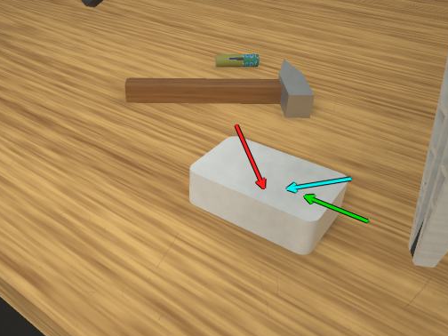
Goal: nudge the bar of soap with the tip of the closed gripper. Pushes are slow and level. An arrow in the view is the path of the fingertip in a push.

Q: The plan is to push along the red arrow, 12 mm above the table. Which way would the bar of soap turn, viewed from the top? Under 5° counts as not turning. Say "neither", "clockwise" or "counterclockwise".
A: counterclockwise
